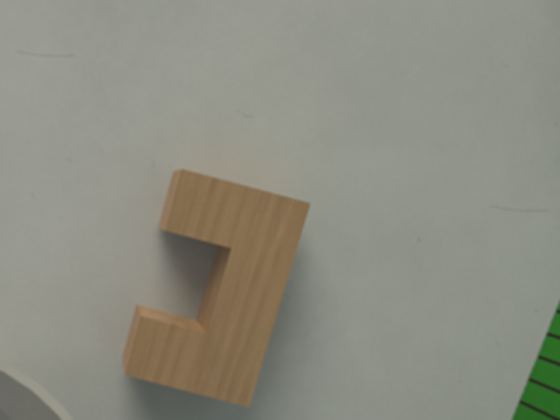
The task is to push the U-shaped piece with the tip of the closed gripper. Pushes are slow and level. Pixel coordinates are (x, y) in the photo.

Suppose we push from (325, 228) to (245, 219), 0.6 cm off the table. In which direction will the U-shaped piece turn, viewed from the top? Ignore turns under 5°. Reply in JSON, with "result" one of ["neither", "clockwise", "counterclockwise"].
{"result": "counterclockwise"}

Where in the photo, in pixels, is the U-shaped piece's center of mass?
(217, 287)
